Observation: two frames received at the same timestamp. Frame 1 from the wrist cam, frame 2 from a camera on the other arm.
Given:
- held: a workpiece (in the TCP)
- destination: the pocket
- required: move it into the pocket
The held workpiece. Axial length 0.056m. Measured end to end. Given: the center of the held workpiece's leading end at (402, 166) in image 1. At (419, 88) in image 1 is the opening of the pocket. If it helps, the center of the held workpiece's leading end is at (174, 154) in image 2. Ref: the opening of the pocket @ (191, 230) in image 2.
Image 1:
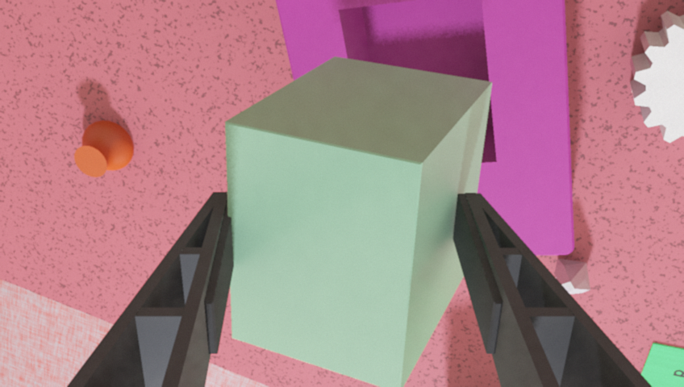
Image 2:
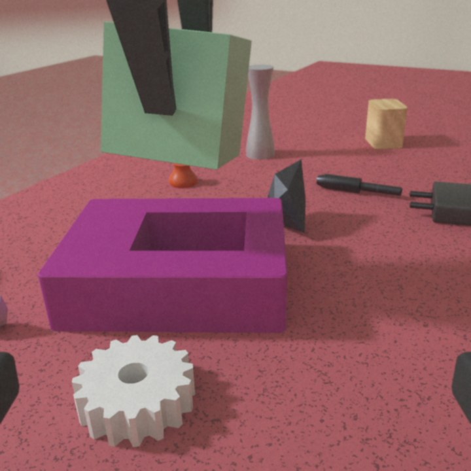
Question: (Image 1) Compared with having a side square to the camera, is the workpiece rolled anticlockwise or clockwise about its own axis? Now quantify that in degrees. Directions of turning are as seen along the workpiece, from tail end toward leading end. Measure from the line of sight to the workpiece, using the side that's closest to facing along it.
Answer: 34° anticlockwise

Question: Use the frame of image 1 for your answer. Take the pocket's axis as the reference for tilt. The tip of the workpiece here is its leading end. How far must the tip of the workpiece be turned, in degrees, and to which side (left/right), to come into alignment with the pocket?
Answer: 12 degrees, left

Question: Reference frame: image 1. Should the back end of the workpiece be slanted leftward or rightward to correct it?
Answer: It should be slanted rightward.

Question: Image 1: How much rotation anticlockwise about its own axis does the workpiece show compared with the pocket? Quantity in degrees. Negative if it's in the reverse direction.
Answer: -11

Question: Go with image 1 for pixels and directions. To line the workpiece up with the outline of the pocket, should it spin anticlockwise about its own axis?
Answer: yes

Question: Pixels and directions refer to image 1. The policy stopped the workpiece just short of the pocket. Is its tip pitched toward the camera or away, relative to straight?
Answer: Its tip is pitched away from the camera.

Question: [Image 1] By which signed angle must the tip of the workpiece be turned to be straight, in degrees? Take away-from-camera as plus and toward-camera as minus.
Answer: -2°

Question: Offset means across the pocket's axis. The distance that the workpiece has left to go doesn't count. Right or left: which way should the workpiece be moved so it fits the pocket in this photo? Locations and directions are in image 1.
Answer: left

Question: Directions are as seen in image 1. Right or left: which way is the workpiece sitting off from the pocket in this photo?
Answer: right

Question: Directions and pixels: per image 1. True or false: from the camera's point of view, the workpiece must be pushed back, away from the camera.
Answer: False

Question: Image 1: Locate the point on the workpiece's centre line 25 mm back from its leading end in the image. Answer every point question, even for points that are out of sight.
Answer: (368, 202)

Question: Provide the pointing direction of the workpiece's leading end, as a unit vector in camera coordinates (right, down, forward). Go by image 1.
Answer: [0.41, -0.39, 0.82]

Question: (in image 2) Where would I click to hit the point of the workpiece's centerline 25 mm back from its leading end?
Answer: (177, 101)

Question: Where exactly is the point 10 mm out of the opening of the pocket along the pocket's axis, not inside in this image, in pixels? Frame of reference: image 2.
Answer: (190, 212)

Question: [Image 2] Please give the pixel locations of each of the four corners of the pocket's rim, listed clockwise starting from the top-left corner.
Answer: (146, 212), (246, 211), (244, 250), (129, 250)

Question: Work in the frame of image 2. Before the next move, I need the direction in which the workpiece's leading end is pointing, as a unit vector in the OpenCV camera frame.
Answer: [-0.10, 0.94, 0.32]

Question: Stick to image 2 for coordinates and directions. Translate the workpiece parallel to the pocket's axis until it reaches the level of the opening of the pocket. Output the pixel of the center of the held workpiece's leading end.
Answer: (180, 230)

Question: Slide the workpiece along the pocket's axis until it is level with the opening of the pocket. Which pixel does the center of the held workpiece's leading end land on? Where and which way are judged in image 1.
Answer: (422, 104)
